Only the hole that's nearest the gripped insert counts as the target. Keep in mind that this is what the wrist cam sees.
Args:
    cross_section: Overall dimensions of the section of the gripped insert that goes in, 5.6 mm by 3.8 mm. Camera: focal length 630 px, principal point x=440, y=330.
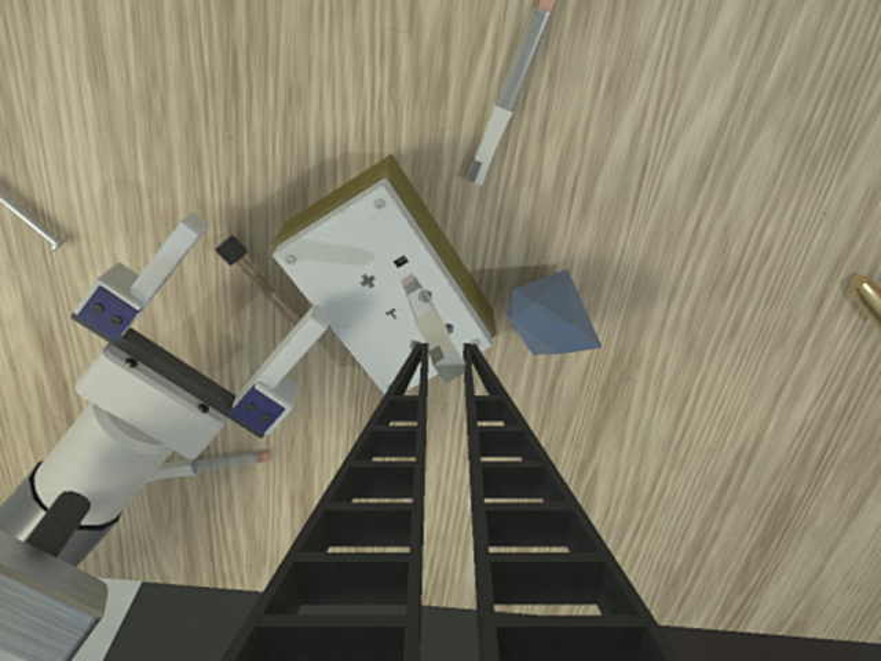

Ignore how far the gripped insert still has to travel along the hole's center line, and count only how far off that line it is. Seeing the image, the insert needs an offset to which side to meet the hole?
The left
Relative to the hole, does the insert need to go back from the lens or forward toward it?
Back from the lens, 3 mm.
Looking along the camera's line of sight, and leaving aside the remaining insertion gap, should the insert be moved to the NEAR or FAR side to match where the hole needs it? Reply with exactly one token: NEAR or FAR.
FAR
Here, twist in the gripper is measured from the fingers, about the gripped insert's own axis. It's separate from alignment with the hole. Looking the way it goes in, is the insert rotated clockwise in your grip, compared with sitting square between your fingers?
No
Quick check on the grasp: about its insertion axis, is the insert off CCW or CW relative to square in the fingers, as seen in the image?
CCW
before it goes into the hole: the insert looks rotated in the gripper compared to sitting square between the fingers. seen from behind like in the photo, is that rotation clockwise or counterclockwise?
counterclockwise
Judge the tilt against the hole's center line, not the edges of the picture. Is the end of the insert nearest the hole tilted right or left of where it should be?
left
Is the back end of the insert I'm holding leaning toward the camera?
Yes.
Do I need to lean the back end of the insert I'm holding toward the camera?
No.
